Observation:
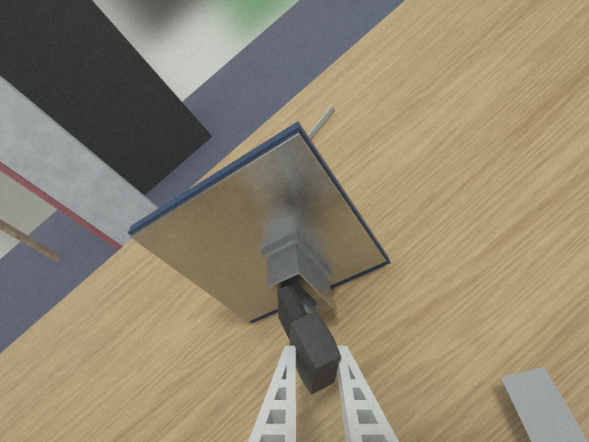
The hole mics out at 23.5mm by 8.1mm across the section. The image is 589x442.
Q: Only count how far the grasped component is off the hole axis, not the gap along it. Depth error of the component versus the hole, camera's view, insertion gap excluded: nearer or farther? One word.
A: nearer

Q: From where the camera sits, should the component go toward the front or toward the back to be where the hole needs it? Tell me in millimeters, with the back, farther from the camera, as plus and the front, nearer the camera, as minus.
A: +2 mm

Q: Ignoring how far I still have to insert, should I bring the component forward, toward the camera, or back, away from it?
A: I should bring it back.

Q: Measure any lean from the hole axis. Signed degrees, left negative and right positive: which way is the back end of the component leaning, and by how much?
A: +22°

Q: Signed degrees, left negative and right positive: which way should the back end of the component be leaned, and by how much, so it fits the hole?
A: -22°

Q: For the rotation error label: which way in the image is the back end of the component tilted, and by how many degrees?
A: Right, 22°

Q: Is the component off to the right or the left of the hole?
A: It's off to the left.

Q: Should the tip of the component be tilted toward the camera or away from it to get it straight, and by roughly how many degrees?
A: Away from the camera, 6°

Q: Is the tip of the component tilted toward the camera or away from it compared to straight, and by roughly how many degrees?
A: Toward the camera, 6°

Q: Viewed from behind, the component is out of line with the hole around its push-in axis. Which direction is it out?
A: Clockwise
